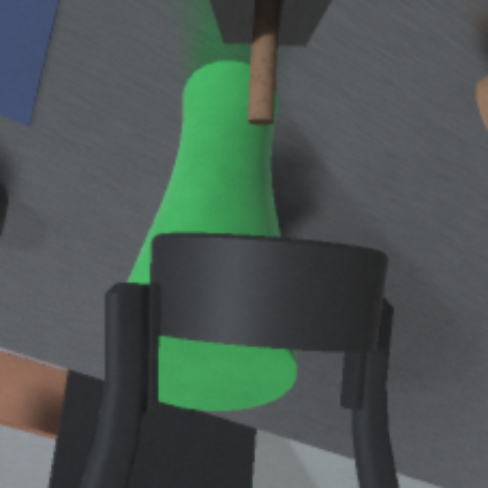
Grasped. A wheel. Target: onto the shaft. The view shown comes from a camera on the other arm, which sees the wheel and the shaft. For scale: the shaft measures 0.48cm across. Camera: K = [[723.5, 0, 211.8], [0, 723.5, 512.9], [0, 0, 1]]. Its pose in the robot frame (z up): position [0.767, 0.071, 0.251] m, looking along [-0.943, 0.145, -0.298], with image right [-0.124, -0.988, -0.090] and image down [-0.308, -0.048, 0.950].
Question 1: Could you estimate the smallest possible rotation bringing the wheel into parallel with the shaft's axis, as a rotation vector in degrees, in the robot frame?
[2, 2, 1]

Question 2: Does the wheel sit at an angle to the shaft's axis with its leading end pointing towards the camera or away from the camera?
Towards

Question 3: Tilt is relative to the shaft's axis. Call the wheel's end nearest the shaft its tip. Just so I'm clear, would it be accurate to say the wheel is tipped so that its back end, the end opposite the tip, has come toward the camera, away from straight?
No

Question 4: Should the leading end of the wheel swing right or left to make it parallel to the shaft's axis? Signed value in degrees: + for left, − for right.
2

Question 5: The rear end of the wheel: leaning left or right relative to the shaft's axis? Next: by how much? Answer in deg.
Left, 2°

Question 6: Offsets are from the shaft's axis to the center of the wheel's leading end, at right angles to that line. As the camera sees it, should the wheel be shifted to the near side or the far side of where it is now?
the far side

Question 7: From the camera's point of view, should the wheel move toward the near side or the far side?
Toward the far side.

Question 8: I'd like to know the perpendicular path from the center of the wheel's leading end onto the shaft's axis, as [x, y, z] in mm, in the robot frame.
[-1.9, 3.1, -1.3]
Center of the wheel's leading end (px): (269, 245)
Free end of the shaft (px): (260, 121)
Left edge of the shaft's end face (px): (247, 121)
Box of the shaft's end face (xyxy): [248, 118, 273, 125]
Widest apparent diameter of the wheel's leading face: 238 px
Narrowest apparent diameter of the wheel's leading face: 17 px
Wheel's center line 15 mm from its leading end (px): (261, 326)
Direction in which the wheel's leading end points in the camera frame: [0.08, -0.95, -0.29]
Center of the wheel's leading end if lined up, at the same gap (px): (254, 246)
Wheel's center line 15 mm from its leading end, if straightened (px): (265, 326)
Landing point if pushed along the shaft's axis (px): (276, 118)
